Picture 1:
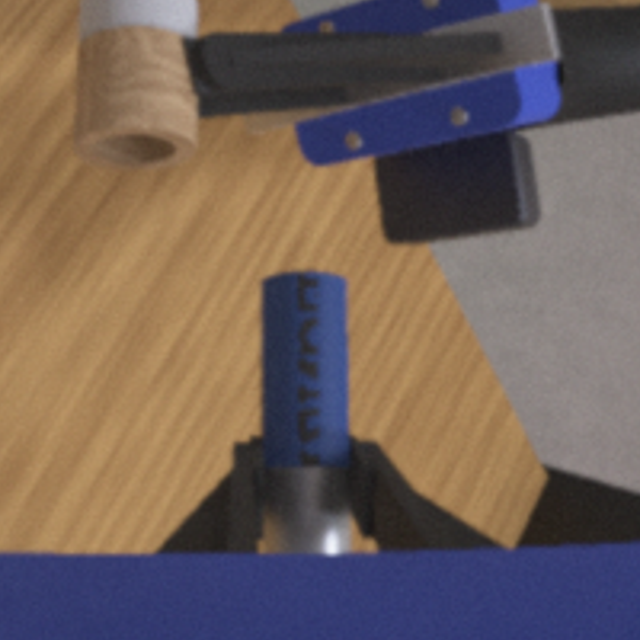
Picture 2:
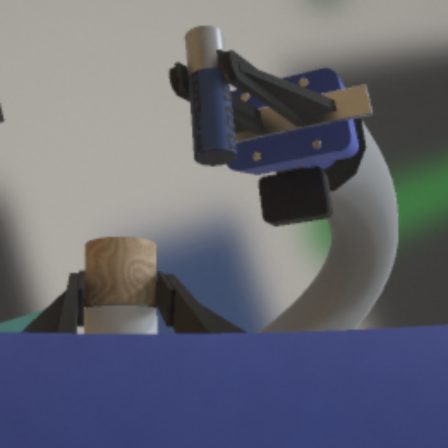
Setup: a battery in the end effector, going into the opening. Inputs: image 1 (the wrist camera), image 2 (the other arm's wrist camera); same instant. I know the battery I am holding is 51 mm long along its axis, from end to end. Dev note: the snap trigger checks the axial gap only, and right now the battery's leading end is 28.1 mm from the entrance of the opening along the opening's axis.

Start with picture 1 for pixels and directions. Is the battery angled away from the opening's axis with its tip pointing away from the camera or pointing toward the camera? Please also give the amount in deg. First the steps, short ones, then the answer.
If it were straight, the battery would be seen about 77° from end-on
It's seen about 76° from end-on
Its back end leans 77 - 76 = 1° toward the camera, so its tip points away from the camera
=> Away, 1°
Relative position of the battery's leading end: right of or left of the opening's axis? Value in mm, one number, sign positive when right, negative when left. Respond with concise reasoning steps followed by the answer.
Tip at (303, 280), opening at (134, 149)
Gap along the axis ≈ 28.1 mm
Pushed straight in, it lands at (298, 122)
Its miss has a component of 164.5 px right
Scale that way ≈ 5.63 px/mm
Offset = 164.5 / 5.63 = 29.2 mm
=> 29.2
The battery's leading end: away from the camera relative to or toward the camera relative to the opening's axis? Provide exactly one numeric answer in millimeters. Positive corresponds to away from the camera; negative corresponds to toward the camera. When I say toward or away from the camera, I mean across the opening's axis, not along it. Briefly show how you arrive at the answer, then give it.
Picture 1: tip at (303, 280), opening at (134, 149)
Picture 2: tip at (215, 158), opening at (120, 245)
Let g be the gap along the axis, d the offset away from picture 1's camera, and s the offset to the right in picture 1
s ≈ 29.2 mm
In picture 1 it looks 21.0 mm out along the axis: 0.94 g + 0.35 d - 0.03 s = 21.0
In picture 2 it looks 31.4 mm across the axis (right is positive): -0.55 d + 0.84 s = 31.4
Solving: g = 27.9 mm, d = -12.5 mm
=> -12.5
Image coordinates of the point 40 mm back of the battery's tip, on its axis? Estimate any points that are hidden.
(306, 524)
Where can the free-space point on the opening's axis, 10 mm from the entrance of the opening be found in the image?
(133, 201)
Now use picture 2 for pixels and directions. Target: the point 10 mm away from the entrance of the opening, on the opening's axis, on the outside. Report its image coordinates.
(120, 215)
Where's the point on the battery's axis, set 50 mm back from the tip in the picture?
(203, 36)
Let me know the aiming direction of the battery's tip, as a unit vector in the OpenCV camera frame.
[0.01, 0.97, -0.24]
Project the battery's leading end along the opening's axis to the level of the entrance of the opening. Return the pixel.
(220, 241)
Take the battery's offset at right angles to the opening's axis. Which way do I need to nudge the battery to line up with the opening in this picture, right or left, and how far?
Left, 31.8 mm
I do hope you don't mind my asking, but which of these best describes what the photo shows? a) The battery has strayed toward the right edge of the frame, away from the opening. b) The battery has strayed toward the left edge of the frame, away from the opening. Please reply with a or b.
a
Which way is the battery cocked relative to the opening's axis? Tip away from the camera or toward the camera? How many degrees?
Toward, 1°
